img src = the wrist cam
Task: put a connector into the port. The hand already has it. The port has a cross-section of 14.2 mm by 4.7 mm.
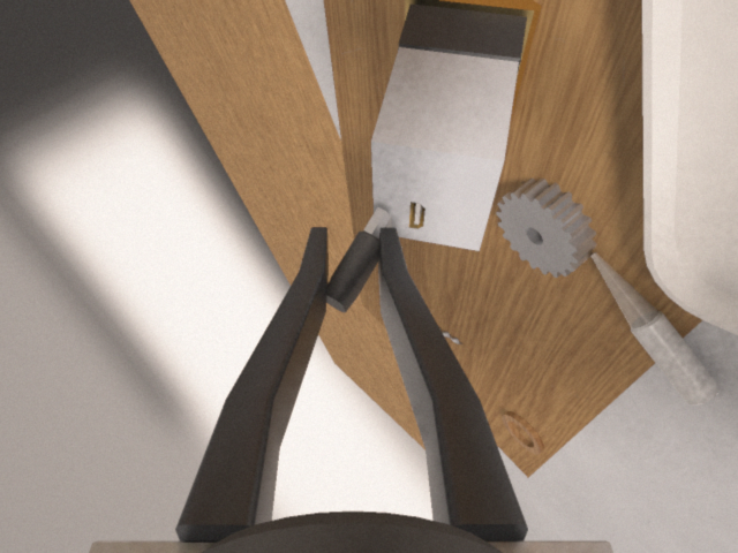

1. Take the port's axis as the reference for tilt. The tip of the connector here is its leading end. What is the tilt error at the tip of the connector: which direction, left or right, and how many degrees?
Right, 16°

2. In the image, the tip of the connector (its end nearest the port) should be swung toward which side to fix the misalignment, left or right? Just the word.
left

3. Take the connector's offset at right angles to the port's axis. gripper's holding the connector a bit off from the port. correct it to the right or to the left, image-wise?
to the right

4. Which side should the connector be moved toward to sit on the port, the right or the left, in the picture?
right

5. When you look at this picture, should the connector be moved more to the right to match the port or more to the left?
right

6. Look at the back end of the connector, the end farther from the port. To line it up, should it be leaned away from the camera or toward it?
Toward it

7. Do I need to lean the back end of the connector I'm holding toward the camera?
Yes.

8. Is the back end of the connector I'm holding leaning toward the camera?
No.
